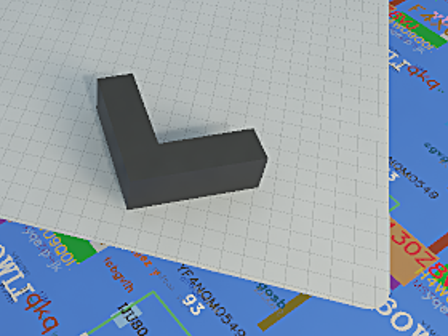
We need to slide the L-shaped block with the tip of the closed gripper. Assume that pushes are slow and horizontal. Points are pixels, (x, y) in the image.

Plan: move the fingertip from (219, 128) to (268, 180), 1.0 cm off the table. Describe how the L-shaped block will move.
It slides, and turns clockwise by about 25° (seen from above).
